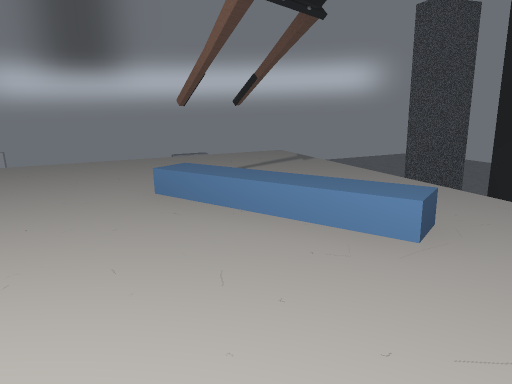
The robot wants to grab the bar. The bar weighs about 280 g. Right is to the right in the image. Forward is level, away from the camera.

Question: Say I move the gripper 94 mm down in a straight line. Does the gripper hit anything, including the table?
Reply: Yes.
